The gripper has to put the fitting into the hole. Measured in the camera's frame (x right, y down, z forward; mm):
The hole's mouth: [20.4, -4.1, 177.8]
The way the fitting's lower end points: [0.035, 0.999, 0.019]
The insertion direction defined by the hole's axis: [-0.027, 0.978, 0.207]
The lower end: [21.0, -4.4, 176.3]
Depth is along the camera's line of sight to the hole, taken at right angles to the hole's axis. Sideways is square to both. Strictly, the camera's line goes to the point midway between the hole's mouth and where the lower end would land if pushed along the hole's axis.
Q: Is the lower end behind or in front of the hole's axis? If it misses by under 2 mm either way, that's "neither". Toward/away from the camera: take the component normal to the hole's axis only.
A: neither

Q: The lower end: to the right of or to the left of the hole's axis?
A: Right

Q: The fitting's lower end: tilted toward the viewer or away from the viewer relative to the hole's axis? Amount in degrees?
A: 10° toward

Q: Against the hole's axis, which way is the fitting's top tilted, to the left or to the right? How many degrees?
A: 5° left
